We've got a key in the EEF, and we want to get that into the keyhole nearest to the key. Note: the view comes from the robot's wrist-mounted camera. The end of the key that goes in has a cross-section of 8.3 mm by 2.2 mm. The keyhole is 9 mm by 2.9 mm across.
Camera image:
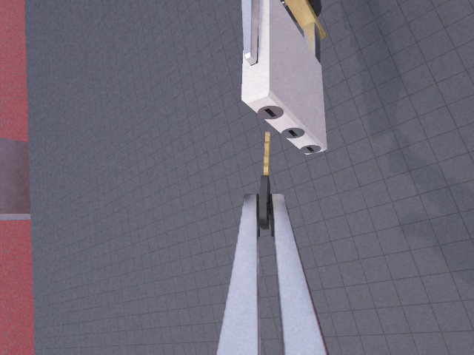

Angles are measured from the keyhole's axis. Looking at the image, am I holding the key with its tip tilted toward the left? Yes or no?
No
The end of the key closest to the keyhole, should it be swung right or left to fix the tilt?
It should be swung left.
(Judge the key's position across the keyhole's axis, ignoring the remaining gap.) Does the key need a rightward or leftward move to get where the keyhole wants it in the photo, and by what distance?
Rightward, 1.5 mm
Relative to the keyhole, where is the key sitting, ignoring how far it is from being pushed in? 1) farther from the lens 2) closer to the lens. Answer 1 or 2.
2
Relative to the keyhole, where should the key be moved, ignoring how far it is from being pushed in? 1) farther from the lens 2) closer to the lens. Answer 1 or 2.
1
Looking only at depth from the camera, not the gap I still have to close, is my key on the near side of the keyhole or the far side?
It's on the near side.
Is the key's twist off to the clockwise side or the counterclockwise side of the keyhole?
clockwise
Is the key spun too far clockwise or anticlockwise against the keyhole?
clockwise
